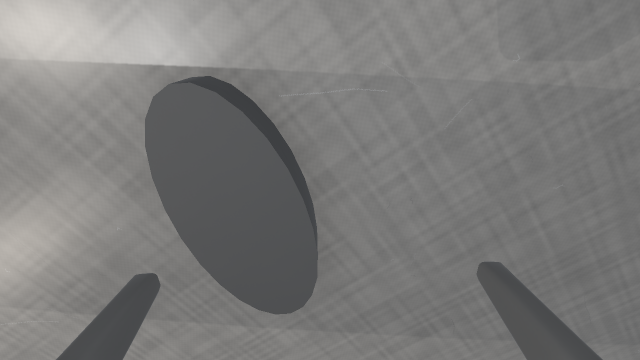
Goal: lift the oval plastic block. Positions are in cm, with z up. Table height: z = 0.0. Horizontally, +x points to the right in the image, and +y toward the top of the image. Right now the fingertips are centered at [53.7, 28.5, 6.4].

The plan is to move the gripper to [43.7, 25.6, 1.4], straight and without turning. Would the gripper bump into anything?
Yes.
